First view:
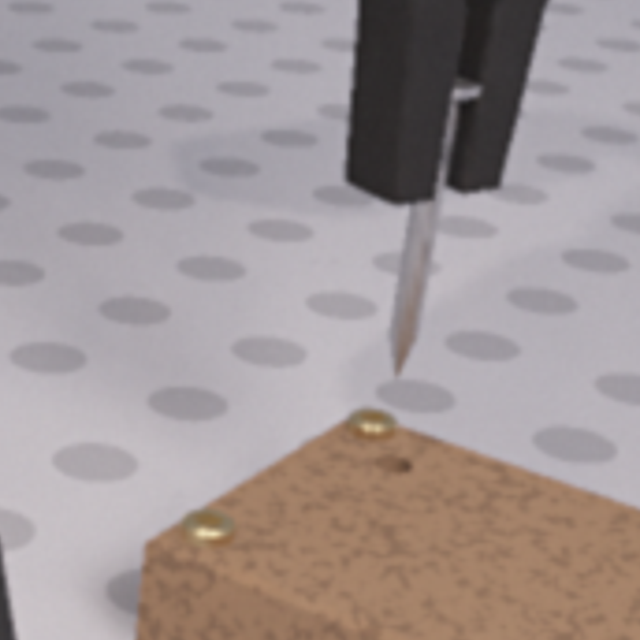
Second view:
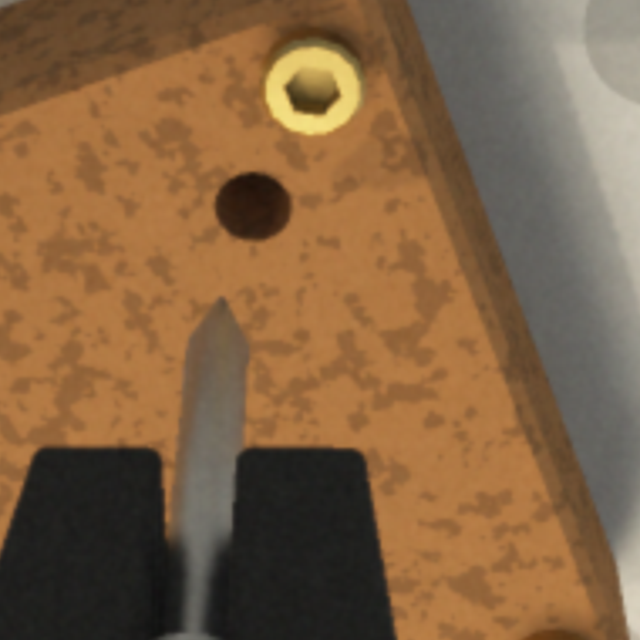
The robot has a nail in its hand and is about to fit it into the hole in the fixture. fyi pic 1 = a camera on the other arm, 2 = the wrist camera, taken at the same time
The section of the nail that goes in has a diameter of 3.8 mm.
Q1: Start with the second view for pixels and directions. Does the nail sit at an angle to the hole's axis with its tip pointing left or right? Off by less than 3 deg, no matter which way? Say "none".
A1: none

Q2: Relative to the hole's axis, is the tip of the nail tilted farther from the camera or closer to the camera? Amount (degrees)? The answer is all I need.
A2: 0 deg

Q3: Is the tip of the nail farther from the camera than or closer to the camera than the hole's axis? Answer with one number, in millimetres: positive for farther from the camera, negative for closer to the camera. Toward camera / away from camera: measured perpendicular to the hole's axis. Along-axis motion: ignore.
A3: -0.4
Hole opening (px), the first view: (393, 464)
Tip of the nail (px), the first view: (396, 376)
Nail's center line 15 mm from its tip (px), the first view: (415, 266)
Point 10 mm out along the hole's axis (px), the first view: (405, 396)
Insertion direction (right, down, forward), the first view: [-0.04, 0.84, 0.53]
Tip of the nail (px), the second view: (221, 300)
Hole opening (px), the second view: (253, 207)
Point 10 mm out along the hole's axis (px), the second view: (248, 284)
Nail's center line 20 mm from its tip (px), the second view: (206, 489)
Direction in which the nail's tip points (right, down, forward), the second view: [0.00, -0.62, 0.79]
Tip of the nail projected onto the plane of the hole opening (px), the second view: (229, 199)
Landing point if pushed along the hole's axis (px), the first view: (381, 465)
